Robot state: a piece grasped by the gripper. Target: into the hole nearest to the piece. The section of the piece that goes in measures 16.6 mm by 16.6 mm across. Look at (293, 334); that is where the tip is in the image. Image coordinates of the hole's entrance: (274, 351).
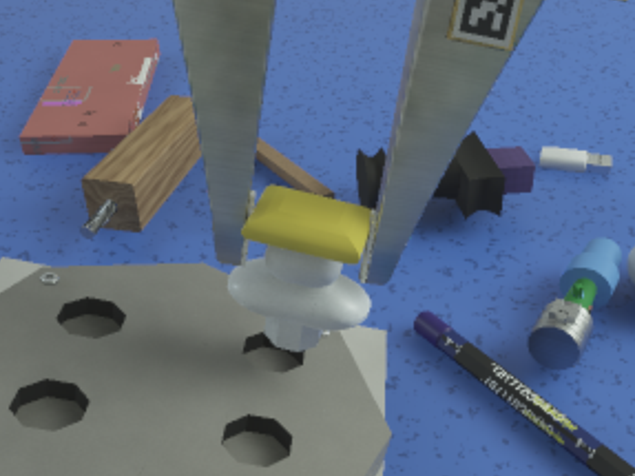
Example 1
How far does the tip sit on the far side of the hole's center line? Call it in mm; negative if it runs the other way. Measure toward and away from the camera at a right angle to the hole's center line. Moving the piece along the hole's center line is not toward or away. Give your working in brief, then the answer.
Tip at (293, 334), hole at (274, 351)
Gap along the axis ≈ 11.0 mm
Pushed straight in, it lands at (287, 361)
Its miss has a component of 7.3 px towards the camera
Scale that way ≈ 2.03 px/mm
Offset = 7.3 / 2.03 = 3.6 mm
So: -3.6
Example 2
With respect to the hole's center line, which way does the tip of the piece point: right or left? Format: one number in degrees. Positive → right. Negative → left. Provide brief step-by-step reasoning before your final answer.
Tip at (293, 334)
30 mm back along its center line: (306, 251)
If it were straight, that would be at (309, 252)
The difference has a component of 3.8 px left
At about 3.55 px/mm, that's 3.8 / 3.55 = 1.1 mm
Its rear end leans asin(1.1 / 30) = 2° that way, so its tip points right
So: 2
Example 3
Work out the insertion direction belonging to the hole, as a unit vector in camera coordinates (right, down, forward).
[-0.22, 0.76, 0.61]
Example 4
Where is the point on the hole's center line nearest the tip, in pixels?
(279, 324)
